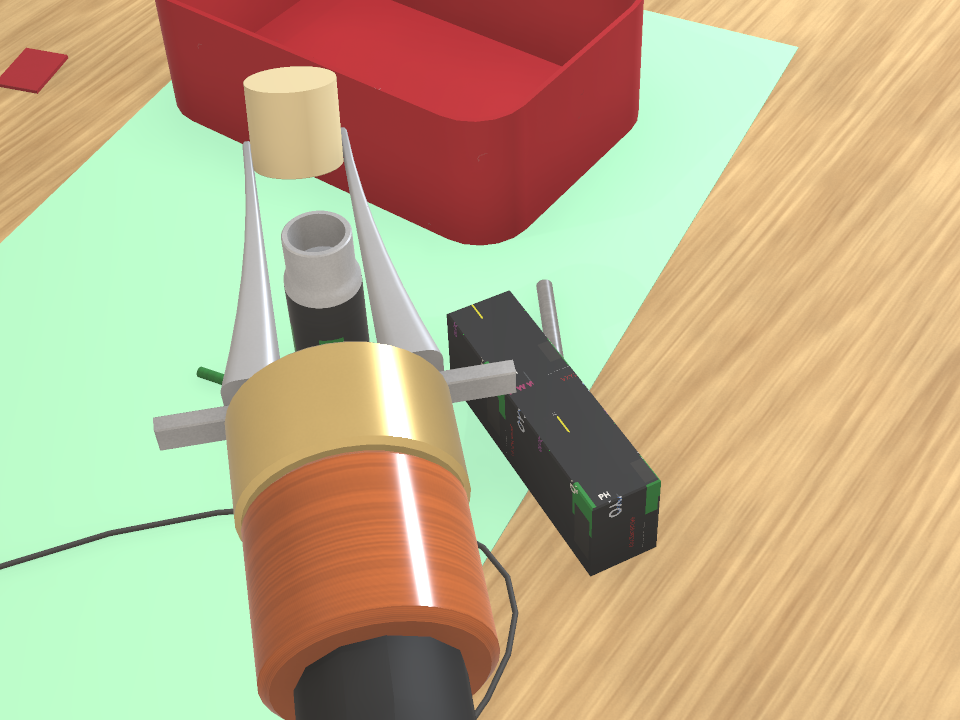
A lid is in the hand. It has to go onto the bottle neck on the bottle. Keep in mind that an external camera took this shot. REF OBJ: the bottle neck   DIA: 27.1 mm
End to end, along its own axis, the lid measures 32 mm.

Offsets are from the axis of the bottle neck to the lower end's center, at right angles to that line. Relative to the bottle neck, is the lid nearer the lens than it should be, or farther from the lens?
Farther
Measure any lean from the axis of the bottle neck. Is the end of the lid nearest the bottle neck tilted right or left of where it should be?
left
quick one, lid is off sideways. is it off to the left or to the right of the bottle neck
to the left
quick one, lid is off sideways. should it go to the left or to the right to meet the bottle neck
to the right
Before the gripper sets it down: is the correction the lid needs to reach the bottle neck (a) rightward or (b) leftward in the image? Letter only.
a
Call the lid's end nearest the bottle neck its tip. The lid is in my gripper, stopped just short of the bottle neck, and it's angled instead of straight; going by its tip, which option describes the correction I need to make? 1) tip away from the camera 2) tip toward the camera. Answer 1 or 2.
1
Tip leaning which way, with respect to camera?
Toward the camera.
